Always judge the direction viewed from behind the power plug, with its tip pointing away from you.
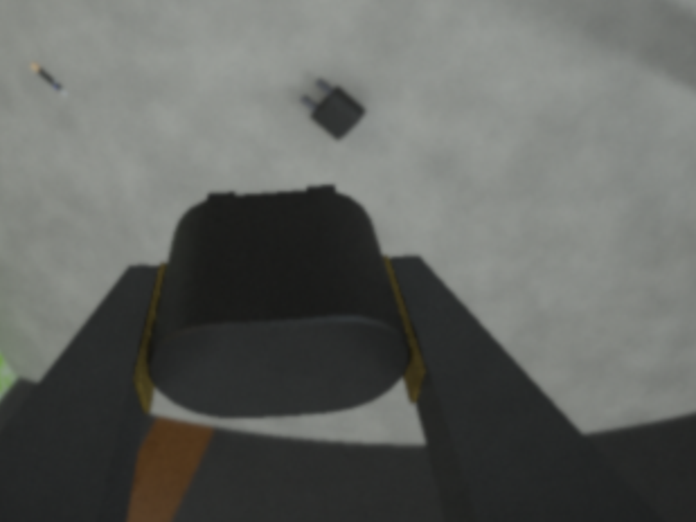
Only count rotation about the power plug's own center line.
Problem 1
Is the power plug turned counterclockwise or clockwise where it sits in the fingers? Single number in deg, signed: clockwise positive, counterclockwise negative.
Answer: -3
